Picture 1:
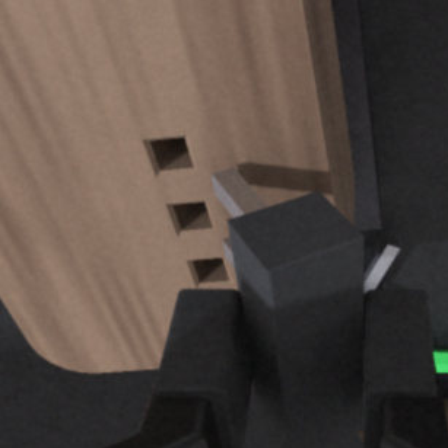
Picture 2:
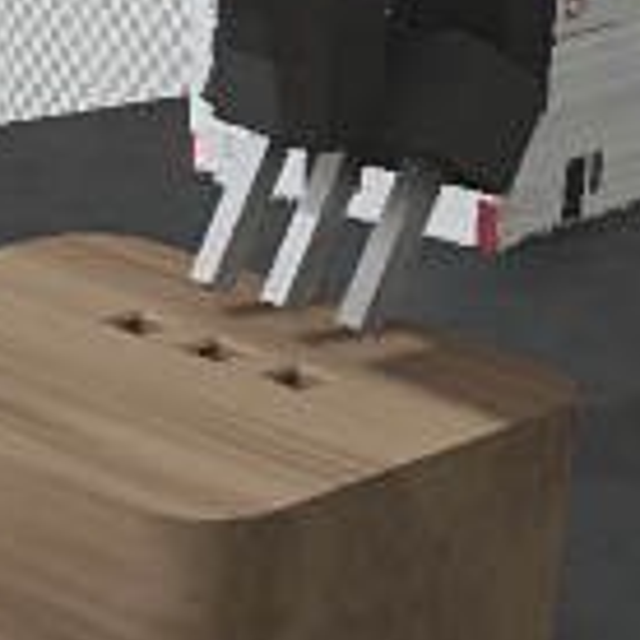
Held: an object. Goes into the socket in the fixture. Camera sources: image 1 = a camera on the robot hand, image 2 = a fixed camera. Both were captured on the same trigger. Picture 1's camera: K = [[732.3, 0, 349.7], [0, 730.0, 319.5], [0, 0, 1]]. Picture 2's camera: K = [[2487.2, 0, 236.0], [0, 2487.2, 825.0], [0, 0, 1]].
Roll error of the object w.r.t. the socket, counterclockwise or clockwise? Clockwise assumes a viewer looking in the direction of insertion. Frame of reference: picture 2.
clockwise

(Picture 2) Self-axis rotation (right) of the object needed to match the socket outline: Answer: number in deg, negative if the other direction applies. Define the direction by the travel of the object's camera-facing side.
6

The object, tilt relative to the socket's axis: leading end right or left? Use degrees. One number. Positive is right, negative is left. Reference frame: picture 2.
-20

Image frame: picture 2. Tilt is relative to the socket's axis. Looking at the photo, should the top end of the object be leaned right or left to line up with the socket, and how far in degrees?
Left, 20°

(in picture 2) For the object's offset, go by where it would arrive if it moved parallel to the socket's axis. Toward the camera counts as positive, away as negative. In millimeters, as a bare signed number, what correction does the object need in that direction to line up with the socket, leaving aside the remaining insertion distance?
3

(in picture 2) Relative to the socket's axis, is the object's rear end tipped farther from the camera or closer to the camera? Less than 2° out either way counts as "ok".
farther

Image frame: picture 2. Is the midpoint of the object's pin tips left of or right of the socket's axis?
right

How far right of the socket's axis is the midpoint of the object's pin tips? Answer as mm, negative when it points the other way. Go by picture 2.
7
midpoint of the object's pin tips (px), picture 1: x=234, y=244
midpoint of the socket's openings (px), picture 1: x=192, y=219
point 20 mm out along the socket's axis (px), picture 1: x=170, y=304
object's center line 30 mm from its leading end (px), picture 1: x=320, y=358
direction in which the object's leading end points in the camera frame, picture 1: [-0.49, -0.58, 0.65]
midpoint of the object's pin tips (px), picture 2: x=281, y=308
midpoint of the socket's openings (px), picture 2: x=218, y=348
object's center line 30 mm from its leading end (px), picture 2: x=388, y=49
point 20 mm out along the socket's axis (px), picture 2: x=225, y=165
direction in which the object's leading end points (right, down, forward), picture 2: [-0.39, 0.92, 0.09]
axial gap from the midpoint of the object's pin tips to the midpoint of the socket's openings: 4 mm
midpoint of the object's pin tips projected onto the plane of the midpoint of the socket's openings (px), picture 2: x=279, y=342
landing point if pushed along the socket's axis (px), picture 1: x=237, y=229
